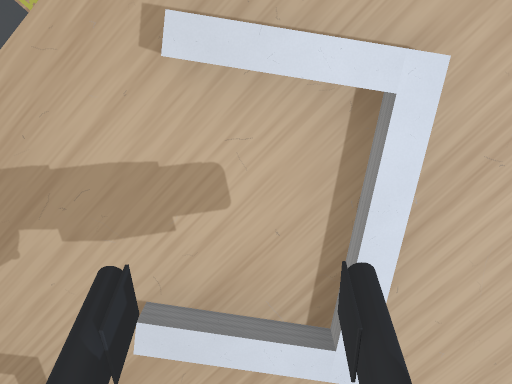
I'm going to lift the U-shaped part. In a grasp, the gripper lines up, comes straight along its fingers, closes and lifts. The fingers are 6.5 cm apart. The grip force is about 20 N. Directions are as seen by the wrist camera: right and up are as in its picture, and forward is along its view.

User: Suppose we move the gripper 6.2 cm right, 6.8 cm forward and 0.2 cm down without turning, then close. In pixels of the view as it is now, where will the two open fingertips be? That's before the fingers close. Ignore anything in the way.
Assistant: (305, 262) and (445, 260)

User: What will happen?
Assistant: It's held firmly, and lifts cleanly.
